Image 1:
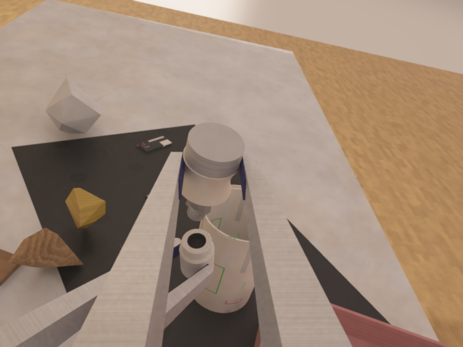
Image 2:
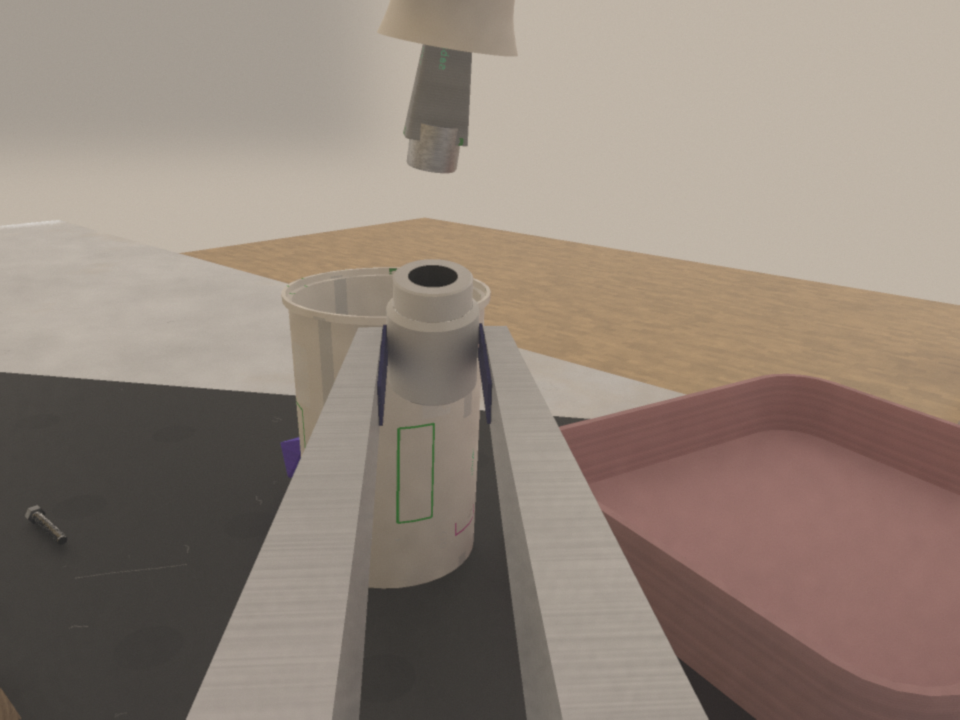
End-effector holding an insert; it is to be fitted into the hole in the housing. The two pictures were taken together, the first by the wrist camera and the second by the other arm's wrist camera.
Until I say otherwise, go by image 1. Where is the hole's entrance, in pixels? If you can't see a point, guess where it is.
(196, 240)
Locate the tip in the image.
(196, 213)
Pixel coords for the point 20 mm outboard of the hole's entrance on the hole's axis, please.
(196, 217)
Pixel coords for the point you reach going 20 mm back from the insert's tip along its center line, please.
(203, 187)
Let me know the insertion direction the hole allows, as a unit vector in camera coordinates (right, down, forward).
[-0.05, 0.70, 0.71]
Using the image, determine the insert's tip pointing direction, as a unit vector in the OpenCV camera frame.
[-0.24, 0.68, 0.69]
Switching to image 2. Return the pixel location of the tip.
(431, 167)
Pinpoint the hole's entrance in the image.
(432, 275)
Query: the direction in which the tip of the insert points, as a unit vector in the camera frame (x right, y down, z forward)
[-0.16, 0.90, 0.42]
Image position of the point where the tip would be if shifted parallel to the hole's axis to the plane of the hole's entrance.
(431, 275)
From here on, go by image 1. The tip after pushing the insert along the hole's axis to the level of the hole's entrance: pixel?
(196, 239)
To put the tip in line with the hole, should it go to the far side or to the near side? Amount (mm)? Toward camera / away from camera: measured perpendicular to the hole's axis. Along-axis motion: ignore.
0.4 mm to the near side
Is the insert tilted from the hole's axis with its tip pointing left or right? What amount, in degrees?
10.6 degrees left
